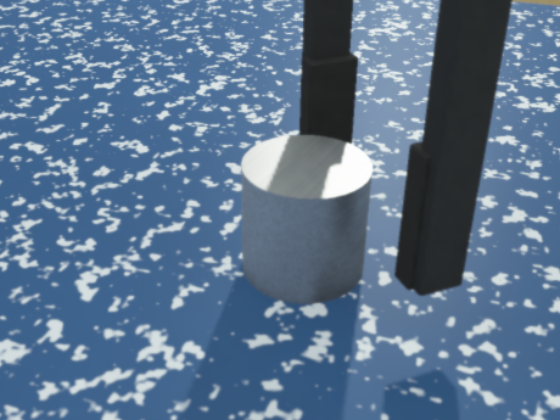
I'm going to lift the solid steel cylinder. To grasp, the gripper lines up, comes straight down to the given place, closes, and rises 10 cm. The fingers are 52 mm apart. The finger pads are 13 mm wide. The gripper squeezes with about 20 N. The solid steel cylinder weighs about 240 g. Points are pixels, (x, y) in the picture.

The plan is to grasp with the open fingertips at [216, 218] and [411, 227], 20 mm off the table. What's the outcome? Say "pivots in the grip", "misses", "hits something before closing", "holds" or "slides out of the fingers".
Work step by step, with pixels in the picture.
Way in: clear.
The fingers overlap it by 14 mm from their tips.
Width at the pads: 34 mm
Once gripped, the pads press on it head-on.
Weight: about 240 g
Center of mass: [304, 216], 7 mm horizontally from the middle of where it's gripped
The pads can hold that.
Answer: holds
